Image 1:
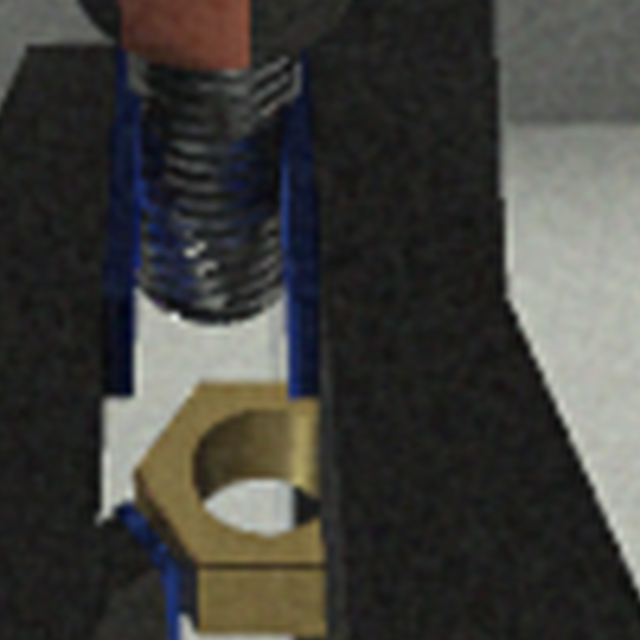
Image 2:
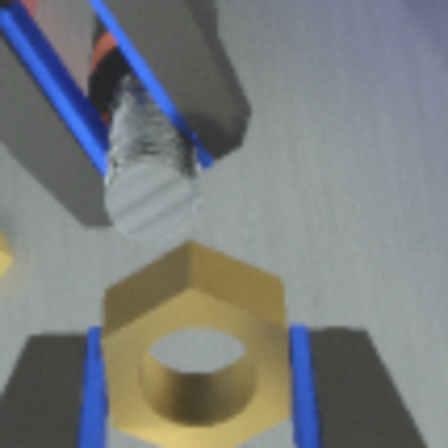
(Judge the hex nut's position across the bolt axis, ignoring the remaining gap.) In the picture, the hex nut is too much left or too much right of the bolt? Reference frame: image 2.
Too much right

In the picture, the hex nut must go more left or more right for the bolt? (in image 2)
More left

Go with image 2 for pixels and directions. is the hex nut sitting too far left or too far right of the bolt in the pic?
too far right
